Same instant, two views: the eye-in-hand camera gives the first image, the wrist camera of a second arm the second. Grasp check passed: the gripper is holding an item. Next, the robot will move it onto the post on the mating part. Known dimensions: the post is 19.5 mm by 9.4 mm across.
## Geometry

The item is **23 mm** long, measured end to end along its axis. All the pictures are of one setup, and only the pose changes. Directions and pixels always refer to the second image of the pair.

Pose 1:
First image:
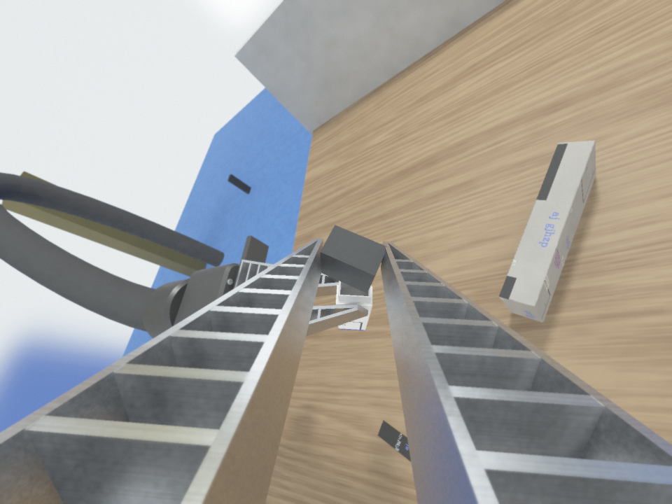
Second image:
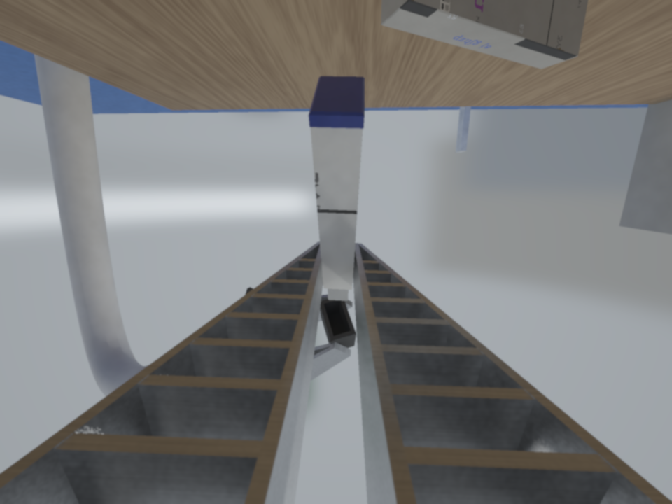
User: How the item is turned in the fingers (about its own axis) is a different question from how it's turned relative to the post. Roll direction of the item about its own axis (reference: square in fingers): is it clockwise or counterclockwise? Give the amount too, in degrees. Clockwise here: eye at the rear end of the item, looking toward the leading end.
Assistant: 21.1° clockwise
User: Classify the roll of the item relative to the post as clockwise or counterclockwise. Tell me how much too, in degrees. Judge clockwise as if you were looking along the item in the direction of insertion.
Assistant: 21.0° clockwise
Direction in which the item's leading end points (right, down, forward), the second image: [-0.01, -0.57, -0.82]

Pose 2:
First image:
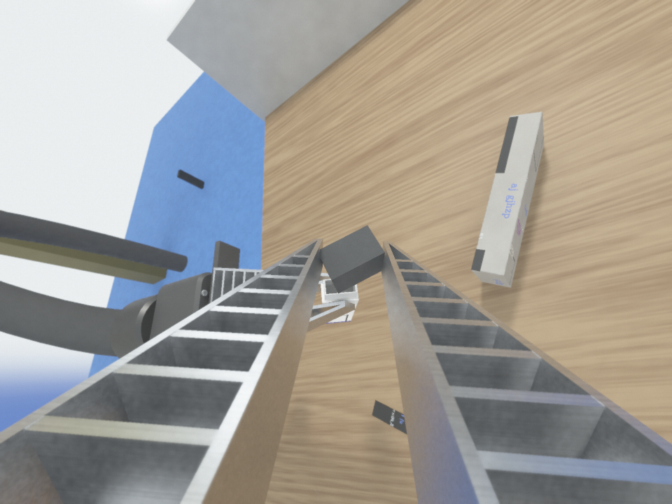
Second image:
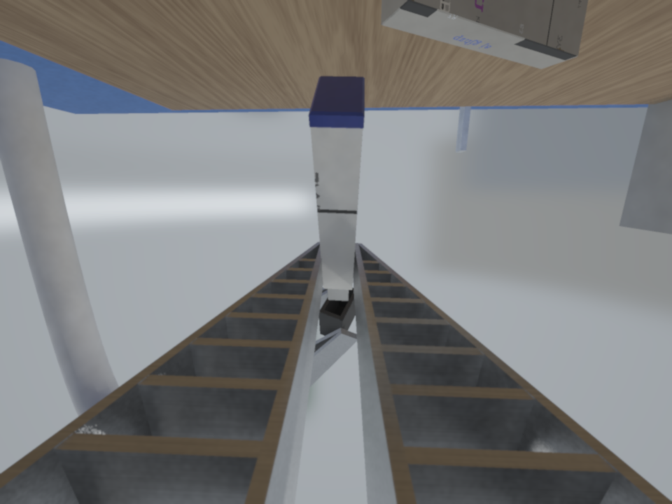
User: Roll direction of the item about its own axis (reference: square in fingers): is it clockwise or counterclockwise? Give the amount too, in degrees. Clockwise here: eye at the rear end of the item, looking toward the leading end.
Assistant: 30.0° counterclockwise
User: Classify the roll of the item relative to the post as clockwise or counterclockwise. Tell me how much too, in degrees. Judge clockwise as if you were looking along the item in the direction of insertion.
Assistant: 20.8° counterclockwise
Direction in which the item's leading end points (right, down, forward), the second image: [0.00, -0.74, -0.67]
